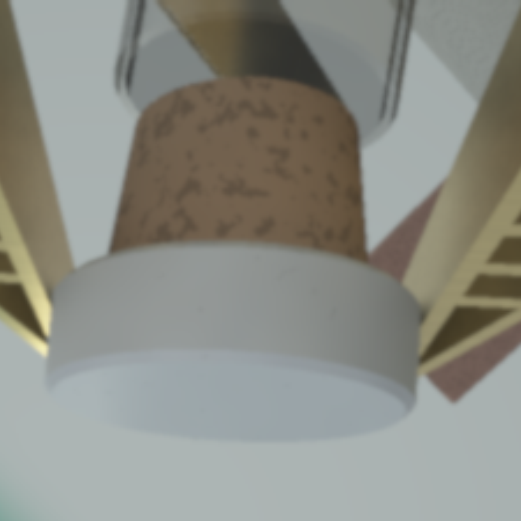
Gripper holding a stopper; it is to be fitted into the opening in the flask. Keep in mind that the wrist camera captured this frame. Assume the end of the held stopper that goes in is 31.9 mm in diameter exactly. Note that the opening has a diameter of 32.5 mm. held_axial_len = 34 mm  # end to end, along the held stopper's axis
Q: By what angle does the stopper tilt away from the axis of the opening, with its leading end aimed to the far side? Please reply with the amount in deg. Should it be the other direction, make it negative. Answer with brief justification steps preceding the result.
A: Leading end at (245, 138)
30 mm back along its center line: (227, 374)
If it were straight, that would be at (205, 372)
The difference has a component of 0.2 px to the near side
At about 2.06 px/mm, that's 0.2 / 2.06 = 0.1 mm
Its rear end leans asin(0.1 / 30) = 0° that way
Answer: 0

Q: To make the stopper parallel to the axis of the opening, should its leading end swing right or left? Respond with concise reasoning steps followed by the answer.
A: Leading end at (245, 138)
30 mm back along its center line: (227, 374)
If it were straight, that would be at (205, 372)
The difference has a component of 22.2 px right
At about 8.16 px/mm, that's 22.2 / 8.16 = 2.7 mm
Its rear end leans asin(2.7 / 30) = 5° that way, so its leading end points left
Answer: right

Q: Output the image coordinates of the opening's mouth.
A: (253, 99)

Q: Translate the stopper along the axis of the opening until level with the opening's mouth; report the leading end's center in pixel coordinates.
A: (251, 99)
